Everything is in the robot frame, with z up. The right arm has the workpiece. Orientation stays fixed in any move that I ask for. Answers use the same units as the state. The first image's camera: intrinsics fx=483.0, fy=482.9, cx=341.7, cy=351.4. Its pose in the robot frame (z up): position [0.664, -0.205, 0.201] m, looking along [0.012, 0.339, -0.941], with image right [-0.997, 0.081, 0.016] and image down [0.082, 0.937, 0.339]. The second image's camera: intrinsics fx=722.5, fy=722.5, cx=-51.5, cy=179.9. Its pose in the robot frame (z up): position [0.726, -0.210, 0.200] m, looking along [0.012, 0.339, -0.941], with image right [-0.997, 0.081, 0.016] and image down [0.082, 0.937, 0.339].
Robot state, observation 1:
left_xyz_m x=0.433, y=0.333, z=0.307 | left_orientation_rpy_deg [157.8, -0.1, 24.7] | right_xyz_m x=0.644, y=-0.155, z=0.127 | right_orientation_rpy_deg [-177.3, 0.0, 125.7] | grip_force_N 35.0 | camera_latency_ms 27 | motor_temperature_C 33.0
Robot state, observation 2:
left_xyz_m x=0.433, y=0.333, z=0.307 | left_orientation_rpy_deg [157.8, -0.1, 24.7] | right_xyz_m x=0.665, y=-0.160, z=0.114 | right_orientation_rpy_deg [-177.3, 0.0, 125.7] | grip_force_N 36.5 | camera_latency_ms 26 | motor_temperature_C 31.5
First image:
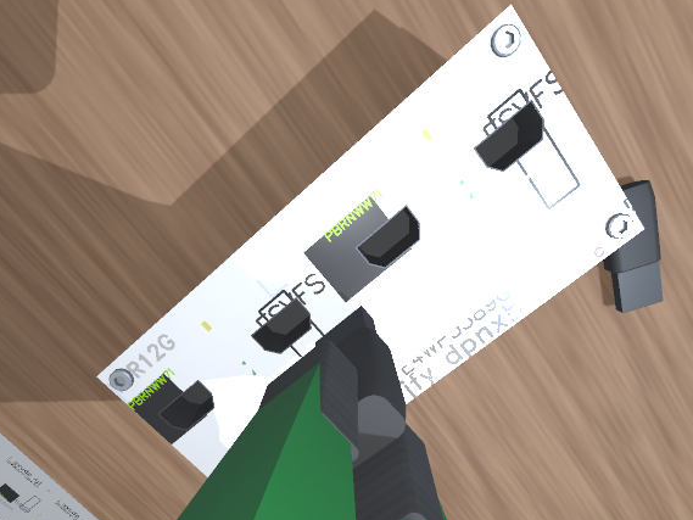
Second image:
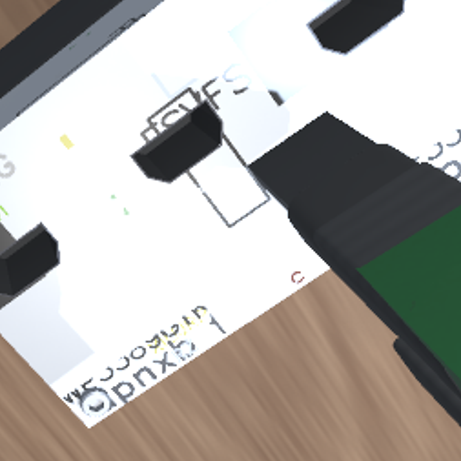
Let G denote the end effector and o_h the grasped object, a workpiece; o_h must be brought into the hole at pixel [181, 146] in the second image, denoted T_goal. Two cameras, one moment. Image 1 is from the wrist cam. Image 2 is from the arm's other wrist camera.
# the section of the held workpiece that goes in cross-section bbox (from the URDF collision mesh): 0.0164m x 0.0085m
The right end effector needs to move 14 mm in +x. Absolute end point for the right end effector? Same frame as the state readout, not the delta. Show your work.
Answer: Now at x=0.665, y=-0.160, z=0.114
Move by x=0.014, y=0.000, z=0.000
x: 0.665 + 0.014 = 0.679
y: -0.160 + 0.000 = -0.160
z: 0.114 + 0.000 = 0.114
Answer: x=0.679, y=-0.160, z=0.114

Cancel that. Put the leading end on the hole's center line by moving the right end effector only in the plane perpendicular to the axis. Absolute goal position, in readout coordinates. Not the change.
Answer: x=0.683, y=-0.160, z=0.114
